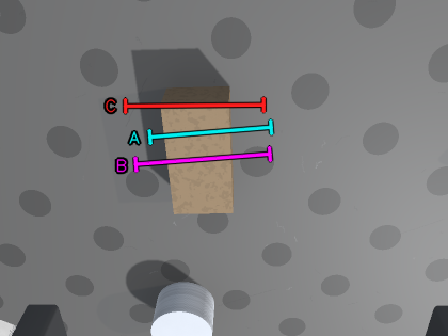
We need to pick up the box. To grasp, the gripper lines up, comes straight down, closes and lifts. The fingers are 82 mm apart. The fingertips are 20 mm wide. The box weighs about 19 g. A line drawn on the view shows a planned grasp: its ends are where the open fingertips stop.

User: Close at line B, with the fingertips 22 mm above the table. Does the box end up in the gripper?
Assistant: Yes.
